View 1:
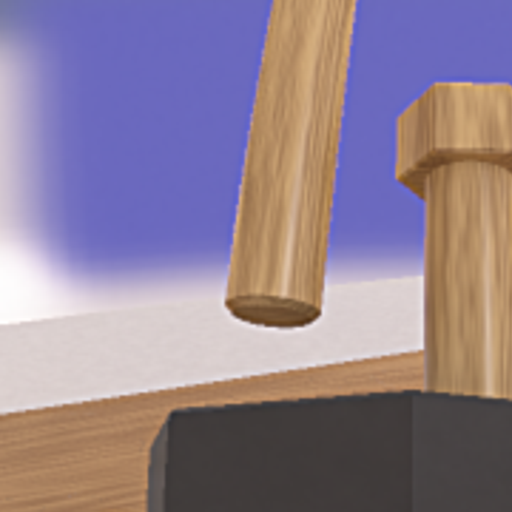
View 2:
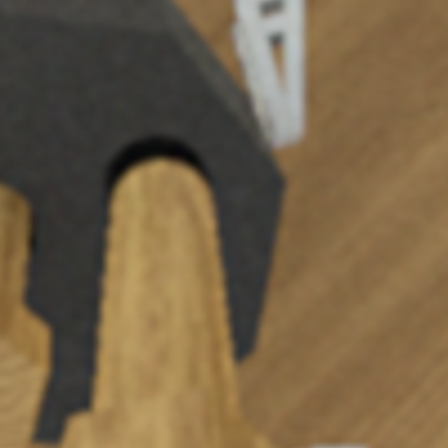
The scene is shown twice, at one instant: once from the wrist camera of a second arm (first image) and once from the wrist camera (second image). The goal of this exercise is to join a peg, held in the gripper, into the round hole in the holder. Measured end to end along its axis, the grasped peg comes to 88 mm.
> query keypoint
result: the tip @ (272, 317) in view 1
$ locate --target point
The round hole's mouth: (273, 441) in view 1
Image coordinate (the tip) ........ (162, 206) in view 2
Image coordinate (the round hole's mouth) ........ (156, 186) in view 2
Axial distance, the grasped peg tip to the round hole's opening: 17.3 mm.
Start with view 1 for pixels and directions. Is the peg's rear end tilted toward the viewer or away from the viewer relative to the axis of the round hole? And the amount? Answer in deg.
Toward, 3°
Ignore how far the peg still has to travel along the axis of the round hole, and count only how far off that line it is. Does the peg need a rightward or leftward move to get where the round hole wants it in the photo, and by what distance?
Rightward, 1.1 mm
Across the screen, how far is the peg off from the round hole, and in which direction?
1.1 mm to the left
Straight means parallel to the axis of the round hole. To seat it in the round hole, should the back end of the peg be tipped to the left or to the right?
left
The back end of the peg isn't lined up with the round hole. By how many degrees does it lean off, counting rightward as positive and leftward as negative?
+3°
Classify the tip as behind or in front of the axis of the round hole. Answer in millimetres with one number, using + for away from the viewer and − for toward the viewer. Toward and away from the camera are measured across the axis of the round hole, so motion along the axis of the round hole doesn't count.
-3.0
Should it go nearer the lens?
No
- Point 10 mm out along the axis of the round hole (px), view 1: (276, 372)
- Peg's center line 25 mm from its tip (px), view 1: (291, 159)
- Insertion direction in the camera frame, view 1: [0.00, 0.96, -0.28]
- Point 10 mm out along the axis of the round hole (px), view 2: (160, 209)
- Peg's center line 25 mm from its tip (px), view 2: (163, 274)
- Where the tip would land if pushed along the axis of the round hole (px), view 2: (155, 167)
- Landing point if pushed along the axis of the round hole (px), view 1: (265, 437)
